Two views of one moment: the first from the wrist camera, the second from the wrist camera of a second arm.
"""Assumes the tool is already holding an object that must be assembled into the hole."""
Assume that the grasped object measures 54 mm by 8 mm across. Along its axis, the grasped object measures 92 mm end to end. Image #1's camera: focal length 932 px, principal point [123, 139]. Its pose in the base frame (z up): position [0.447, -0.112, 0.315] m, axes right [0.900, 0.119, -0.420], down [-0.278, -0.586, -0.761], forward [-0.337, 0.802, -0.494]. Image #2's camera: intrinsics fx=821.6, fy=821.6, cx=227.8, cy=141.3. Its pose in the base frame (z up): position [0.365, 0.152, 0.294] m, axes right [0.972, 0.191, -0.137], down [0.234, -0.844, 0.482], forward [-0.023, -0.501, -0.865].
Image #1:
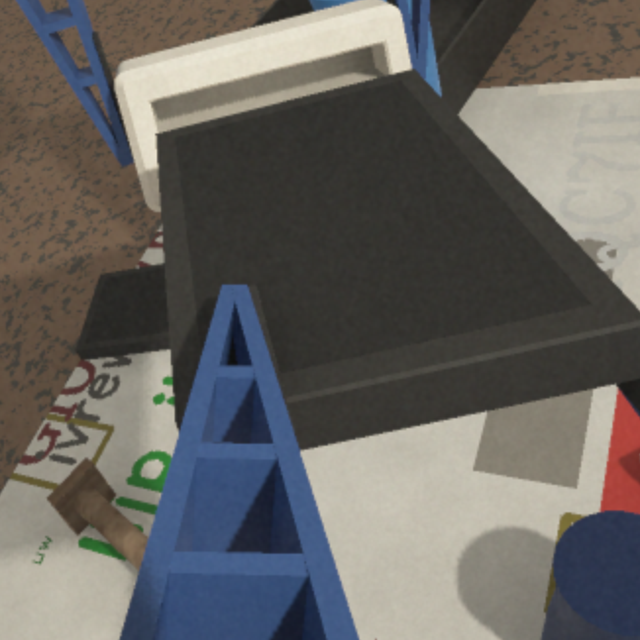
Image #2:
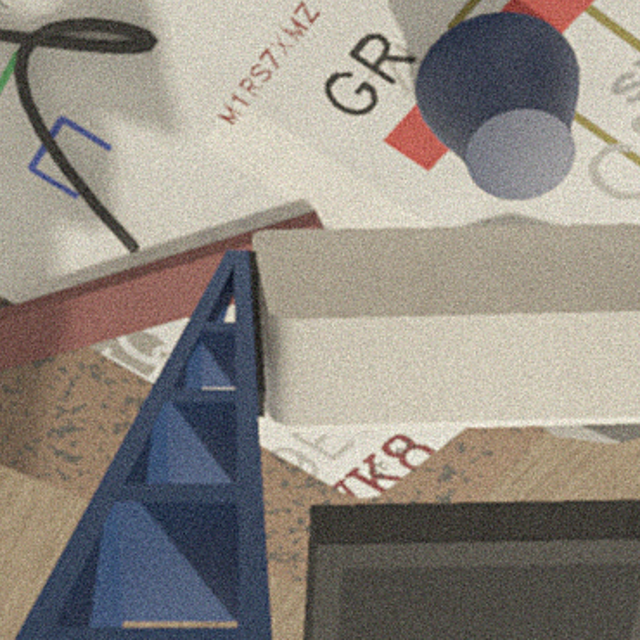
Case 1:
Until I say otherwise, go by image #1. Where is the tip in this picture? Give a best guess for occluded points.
[286, 118]

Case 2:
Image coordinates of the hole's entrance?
[269, 91]

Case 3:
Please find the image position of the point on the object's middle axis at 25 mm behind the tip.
[307, 166]

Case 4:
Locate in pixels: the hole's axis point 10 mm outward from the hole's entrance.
[275, 100]

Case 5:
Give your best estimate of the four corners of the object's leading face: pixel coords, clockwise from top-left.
[158, 134], [411, 70], [417, 102], [166, 164]

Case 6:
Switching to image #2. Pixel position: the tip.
[491, 518]

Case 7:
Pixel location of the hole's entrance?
[500, 386]

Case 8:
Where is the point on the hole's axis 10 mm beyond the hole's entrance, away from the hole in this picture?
[495, 449]

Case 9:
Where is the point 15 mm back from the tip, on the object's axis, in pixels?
[480, 594]

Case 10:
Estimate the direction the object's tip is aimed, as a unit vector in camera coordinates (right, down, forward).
[0.01, -0.95, -0.33]

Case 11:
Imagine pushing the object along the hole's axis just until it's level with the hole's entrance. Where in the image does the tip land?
[500, 383]

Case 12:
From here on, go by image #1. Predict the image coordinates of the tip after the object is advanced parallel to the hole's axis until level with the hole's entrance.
[272, 95]

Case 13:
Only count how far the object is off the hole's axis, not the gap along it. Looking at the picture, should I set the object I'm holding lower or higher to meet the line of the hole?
higher

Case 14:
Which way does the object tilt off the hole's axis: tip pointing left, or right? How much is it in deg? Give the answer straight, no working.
1 deg left

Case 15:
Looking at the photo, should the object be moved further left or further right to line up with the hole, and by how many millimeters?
Further left, 0.7 mm

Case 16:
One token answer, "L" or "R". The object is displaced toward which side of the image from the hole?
R

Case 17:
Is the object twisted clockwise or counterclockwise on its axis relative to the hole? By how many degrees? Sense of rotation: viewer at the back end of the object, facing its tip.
0 deg

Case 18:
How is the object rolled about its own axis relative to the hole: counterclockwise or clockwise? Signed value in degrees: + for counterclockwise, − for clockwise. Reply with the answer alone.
0

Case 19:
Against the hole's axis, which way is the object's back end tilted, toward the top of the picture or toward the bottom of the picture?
down

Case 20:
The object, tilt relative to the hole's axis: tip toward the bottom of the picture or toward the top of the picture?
up

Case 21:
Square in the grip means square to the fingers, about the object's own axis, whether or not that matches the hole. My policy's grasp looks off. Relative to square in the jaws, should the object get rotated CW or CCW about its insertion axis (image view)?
CW

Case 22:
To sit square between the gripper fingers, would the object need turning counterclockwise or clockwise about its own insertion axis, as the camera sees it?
Clockwise
